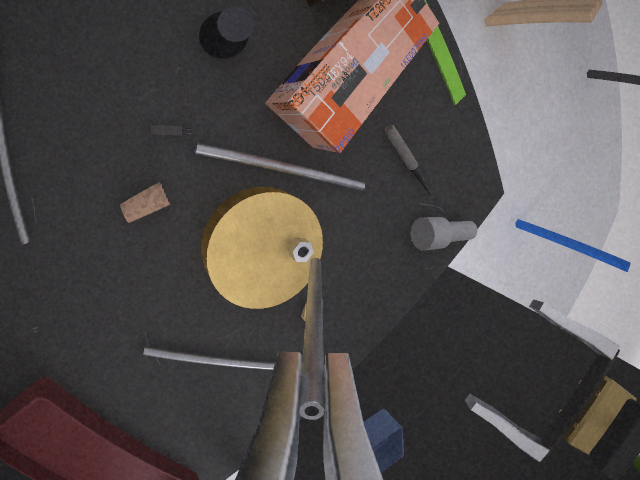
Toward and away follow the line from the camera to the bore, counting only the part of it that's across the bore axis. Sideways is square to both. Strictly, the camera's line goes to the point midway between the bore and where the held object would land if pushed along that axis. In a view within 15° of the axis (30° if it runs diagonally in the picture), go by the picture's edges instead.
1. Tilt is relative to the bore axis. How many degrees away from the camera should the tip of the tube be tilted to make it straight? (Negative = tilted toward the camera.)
-27°
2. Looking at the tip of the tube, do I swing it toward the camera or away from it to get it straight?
Toward
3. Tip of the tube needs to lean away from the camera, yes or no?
No
